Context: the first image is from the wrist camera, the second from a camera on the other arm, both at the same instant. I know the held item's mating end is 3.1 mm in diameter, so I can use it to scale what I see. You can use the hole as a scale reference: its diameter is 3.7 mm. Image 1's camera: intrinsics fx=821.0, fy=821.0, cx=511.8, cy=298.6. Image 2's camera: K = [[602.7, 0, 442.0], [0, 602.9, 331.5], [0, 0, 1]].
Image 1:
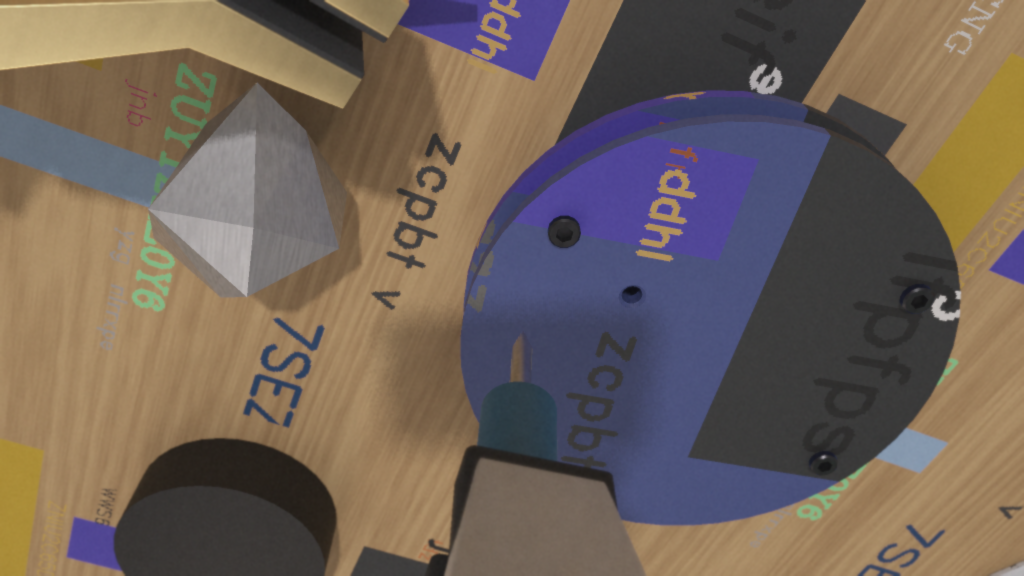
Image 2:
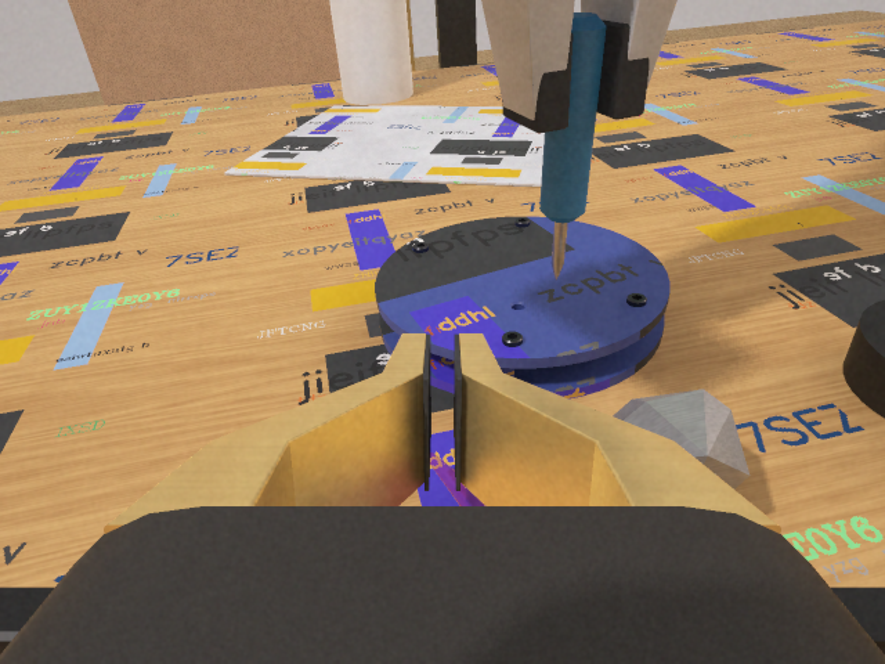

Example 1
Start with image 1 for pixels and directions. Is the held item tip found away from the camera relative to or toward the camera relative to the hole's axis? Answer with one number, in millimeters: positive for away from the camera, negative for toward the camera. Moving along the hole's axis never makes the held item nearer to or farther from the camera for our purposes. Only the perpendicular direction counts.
-8.2

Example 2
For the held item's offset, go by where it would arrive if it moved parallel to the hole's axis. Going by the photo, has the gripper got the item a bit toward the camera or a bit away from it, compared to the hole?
A bit toward the camera, 8.2 mm.

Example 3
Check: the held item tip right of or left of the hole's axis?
left

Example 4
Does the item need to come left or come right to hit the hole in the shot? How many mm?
Right, 18.5 mm

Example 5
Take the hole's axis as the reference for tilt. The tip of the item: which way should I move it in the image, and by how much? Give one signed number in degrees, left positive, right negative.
2°

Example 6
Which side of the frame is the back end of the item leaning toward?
Left
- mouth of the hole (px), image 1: (632, 296)
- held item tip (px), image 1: (523, 331)
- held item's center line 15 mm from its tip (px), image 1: (519, 394)
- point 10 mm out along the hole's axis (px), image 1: (639, 328)
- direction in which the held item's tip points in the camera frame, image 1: [0.04, -0.54, 0.84]
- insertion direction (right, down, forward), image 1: [0.00, -0.54, 0.84]
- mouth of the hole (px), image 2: (518, 305)
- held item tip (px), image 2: (556, 279)
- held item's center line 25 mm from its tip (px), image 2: (564, 182)
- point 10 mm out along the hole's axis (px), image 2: (518, 275)
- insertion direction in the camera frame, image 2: [0.06, 0.83, 0.55]
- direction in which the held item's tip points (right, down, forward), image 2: [0.03, 0.82, 0.58]
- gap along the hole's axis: 18.5 mm
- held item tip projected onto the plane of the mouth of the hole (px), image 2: (553, 341)
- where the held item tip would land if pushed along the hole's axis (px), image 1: (521, 270)

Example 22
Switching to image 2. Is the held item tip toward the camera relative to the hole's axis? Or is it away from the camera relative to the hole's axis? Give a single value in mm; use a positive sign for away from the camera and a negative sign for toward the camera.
-17.8

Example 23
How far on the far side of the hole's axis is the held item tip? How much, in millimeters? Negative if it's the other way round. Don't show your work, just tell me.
-17.8
